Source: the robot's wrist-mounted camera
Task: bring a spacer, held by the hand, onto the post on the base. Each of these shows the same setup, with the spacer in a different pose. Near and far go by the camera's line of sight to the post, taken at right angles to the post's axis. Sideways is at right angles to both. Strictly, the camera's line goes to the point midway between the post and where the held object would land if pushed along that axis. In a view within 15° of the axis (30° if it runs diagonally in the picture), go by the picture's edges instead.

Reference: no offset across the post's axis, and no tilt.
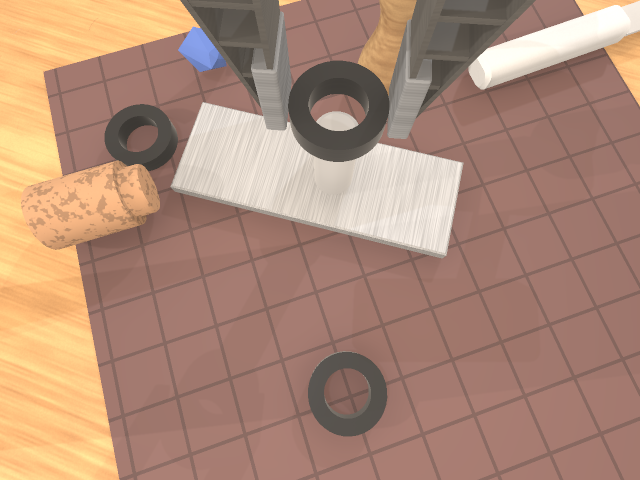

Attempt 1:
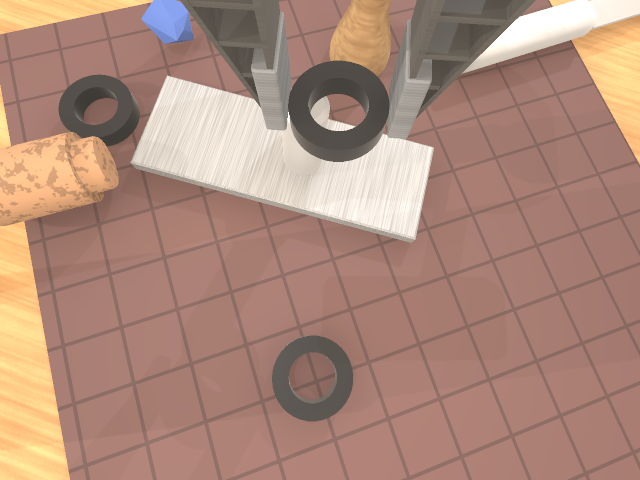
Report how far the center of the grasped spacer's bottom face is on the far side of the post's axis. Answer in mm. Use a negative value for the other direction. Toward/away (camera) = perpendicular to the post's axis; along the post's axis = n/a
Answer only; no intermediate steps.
-4.9

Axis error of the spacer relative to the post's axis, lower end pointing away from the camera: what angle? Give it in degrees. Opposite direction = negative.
0

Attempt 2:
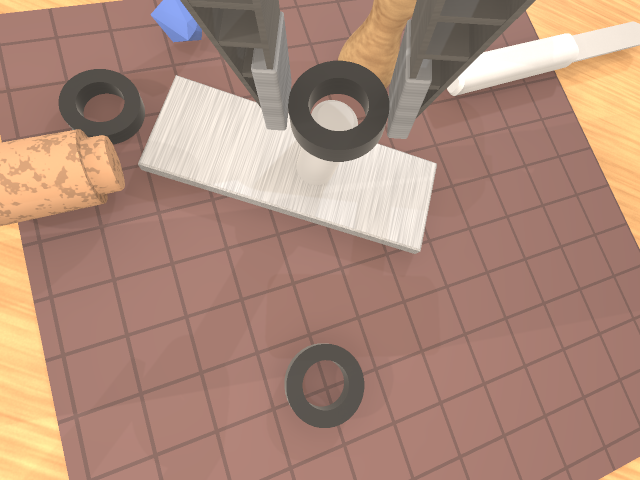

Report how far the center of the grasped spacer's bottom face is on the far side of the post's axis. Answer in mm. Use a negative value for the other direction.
-2.6

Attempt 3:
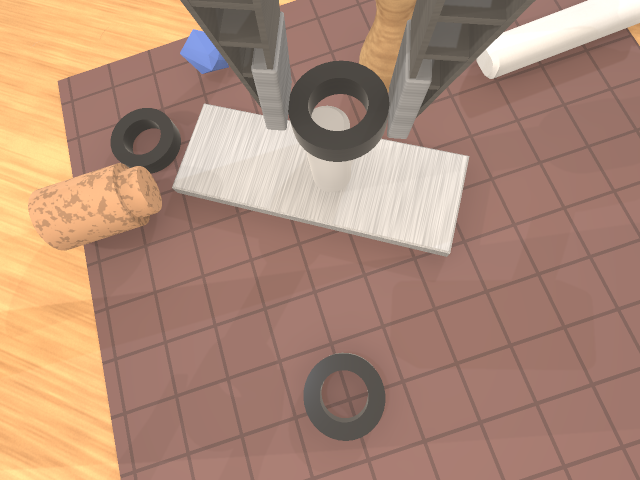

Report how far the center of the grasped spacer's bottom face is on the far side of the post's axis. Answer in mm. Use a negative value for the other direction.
-0.4

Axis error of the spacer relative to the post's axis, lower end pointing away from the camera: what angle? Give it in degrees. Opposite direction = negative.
0

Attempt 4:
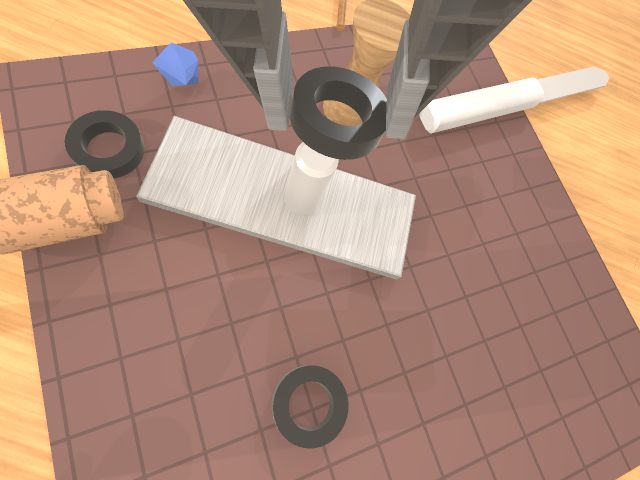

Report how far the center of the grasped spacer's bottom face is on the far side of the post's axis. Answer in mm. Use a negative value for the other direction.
1.1

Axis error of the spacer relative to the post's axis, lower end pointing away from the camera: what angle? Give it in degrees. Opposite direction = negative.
-9

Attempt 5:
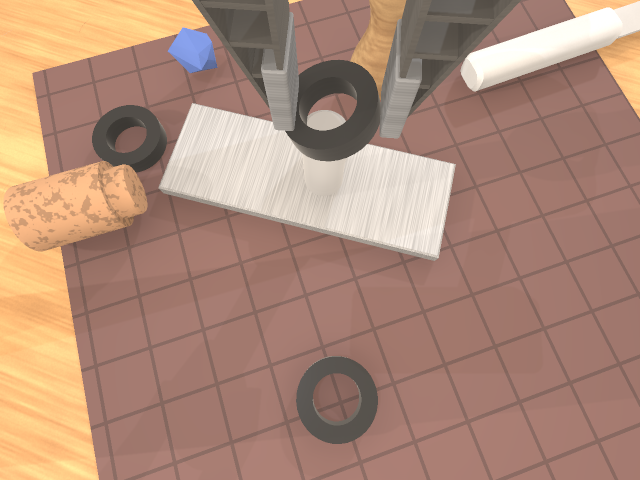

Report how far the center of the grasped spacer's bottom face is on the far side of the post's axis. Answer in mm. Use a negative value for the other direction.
0.8

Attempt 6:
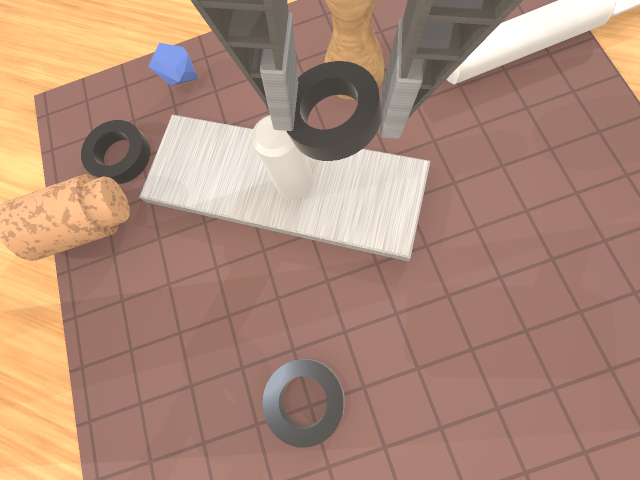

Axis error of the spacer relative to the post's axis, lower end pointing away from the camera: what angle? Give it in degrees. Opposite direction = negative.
-4

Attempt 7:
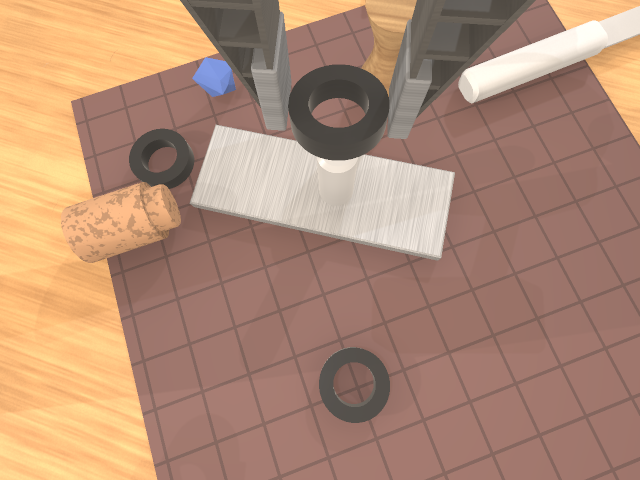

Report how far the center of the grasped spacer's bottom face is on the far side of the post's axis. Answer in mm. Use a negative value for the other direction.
-1.7

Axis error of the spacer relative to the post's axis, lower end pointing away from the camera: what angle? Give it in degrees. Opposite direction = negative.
-8
